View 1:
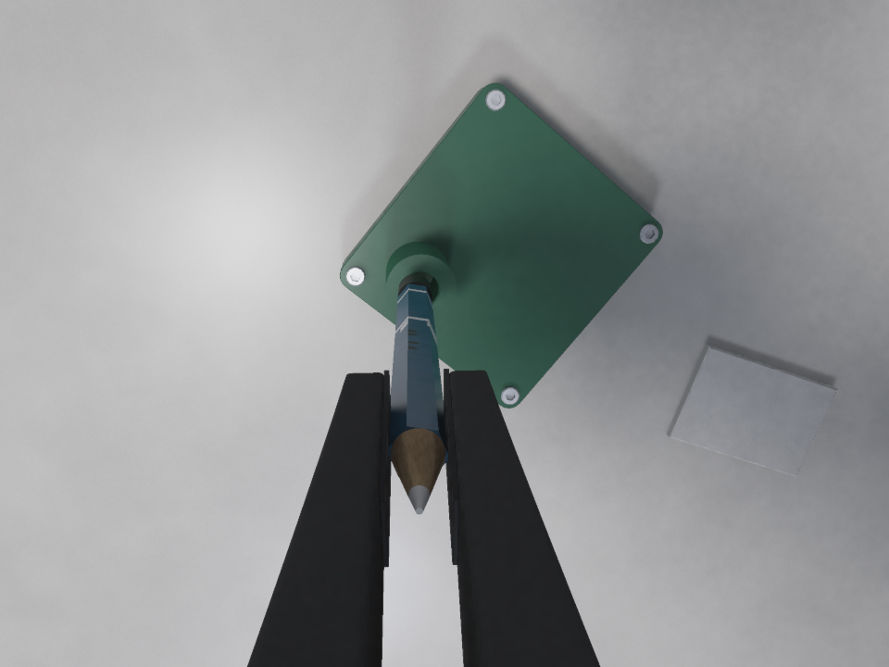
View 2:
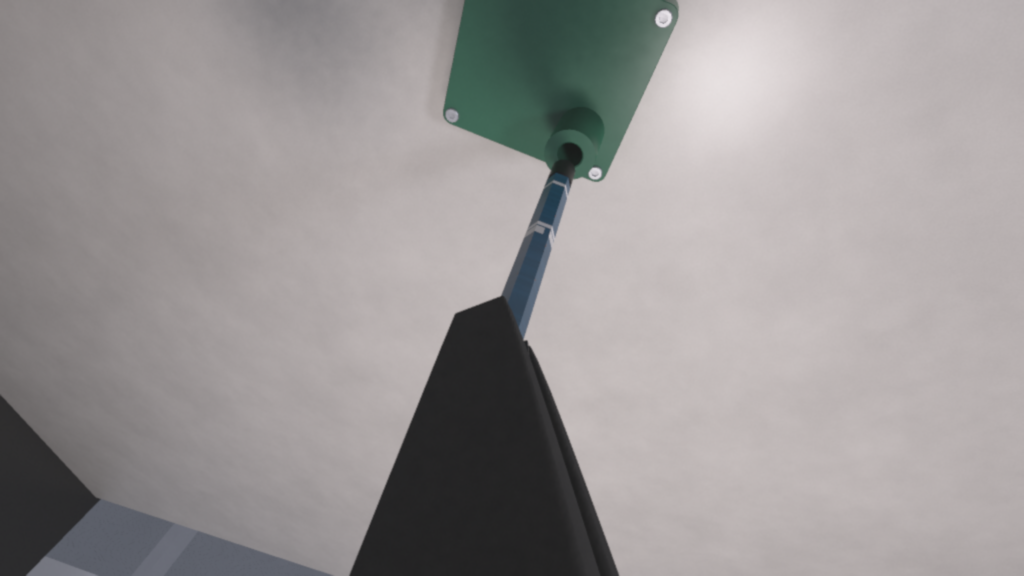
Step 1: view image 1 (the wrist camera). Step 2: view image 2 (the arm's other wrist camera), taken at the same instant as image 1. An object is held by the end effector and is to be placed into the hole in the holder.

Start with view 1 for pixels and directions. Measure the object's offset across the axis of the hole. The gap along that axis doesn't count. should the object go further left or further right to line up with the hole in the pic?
further right

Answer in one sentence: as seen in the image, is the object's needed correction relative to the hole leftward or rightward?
Its needed correction is rightward.

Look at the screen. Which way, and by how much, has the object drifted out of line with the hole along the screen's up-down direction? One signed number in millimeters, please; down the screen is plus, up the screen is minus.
-1.8 mm

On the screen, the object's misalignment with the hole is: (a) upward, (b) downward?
(a) upward

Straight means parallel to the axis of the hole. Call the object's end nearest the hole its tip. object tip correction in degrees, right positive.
-2

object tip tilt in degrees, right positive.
2

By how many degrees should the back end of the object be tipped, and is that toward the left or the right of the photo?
2°, toward the right.
